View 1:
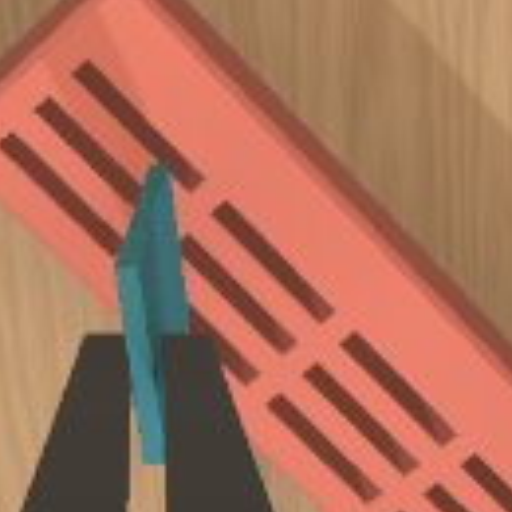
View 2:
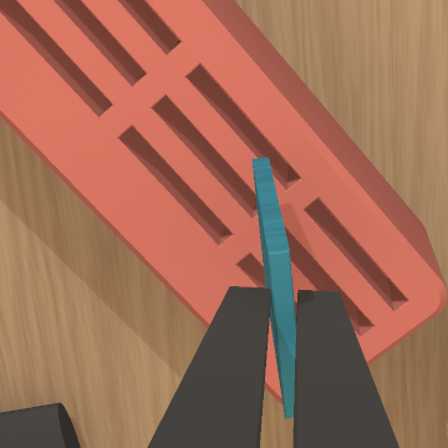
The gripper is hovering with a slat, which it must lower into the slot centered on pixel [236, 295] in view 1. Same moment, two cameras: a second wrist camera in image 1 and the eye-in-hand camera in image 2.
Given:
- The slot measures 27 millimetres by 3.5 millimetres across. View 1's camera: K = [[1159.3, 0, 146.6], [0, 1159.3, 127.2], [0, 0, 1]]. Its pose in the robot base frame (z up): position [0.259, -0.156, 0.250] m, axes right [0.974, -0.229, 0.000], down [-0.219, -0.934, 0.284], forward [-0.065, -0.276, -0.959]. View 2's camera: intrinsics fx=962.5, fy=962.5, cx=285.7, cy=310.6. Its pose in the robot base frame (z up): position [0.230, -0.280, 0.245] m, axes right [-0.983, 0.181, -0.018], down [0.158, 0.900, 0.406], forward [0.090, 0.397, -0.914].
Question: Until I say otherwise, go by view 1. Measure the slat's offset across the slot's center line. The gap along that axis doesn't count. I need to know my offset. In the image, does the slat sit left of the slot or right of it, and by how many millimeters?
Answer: Left of it, 9.6 mm
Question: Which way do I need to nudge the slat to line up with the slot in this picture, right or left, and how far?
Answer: Right, 9.6 mm
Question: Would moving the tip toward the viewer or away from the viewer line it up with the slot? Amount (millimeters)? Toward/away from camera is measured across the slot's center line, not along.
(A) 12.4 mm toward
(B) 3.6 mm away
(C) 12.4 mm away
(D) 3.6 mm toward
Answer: C
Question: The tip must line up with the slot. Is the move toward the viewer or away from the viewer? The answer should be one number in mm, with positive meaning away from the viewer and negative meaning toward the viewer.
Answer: 12.4
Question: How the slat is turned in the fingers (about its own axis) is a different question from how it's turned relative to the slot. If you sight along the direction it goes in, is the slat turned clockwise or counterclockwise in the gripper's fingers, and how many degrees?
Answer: Counterclockwise, 8 degrees
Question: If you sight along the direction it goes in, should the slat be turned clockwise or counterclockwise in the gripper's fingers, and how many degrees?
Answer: Clockwise, 8 degrees
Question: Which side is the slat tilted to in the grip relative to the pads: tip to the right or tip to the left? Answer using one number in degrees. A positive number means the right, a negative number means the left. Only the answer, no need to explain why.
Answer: 6
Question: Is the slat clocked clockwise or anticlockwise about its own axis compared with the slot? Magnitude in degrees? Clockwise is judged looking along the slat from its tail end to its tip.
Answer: Clockwise, 36 degrees
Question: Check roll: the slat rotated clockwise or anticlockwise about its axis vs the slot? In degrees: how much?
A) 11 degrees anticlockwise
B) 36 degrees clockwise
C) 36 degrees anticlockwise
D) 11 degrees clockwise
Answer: B
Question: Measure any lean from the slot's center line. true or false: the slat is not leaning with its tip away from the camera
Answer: false
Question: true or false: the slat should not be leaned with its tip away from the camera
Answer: true
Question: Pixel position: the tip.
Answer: (170,242)
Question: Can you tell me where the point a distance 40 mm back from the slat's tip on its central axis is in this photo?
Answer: (144,355)
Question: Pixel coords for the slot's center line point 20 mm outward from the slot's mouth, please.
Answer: (246,352)
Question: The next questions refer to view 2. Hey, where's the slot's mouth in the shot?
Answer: (210,158)
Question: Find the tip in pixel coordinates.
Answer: (267,228)
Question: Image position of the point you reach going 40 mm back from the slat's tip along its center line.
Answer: (285,326)
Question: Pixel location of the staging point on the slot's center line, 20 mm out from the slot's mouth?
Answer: (198,191)
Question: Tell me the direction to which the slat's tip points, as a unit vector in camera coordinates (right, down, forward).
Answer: [-0.08, -0.43, 0.90]
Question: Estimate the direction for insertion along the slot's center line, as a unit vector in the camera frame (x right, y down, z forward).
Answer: [0.02, -0.41, 0.91]
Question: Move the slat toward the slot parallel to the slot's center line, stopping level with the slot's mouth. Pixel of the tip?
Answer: (268,220)
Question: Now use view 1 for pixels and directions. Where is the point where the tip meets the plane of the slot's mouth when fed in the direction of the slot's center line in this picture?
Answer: (169,232)
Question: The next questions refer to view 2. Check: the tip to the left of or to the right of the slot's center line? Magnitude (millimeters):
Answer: Right, 12.8 mm
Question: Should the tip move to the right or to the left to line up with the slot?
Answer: Left
